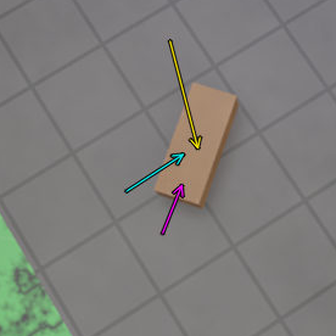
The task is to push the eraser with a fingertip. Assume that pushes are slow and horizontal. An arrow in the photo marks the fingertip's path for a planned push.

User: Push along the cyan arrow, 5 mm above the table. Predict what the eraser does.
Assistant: It slides, and turns counterclockwise by about 15° (seen from above).
